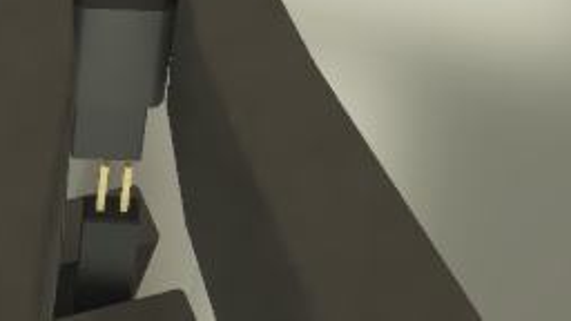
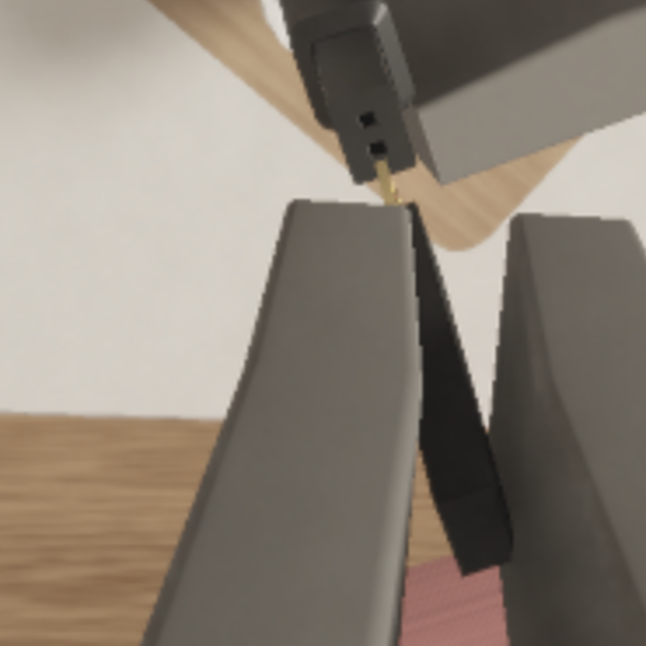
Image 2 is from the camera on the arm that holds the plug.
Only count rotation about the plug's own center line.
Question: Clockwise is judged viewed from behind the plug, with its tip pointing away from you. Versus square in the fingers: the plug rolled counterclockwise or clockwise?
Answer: Counterclockwise

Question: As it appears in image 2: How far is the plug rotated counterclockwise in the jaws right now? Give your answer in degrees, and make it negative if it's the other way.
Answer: +20.9
